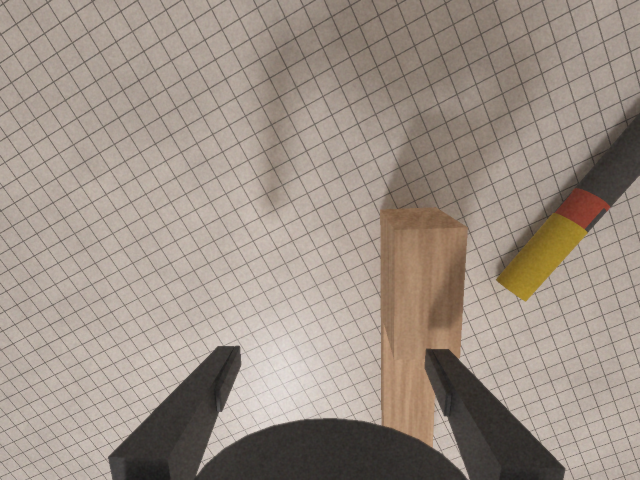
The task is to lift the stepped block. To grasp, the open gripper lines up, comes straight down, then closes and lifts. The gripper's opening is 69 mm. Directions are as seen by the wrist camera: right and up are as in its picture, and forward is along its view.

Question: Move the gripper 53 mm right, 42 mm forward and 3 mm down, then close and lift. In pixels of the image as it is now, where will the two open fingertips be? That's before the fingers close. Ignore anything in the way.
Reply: (366, 334) and (508, 335)

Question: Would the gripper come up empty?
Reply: Yes.

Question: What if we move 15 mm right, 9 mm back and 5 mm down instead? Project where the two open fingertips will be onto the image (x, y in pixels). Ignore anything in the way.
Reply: (278, 376) and (476, 379)

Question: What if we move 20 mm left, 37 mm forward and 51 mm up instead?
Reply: (215, 224) and (359, 224)

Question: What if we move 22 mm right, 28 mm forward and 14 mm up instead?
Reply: (302, 305) and (455, 306)

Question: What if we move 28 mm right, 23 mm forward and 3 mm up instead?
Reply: (315, 331) and (473, 333)

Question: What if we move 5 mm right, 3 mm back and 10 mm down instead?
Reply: (253, 383) and (440, 386)

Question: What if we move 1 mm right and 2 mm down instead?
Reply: (242, 360) and (426, 363)

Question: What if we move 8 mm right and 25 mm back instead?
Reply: (250, 381) and (476, 384)

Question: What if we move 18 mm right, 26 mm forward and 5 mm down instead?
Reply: (294, 348) and (448, 350)
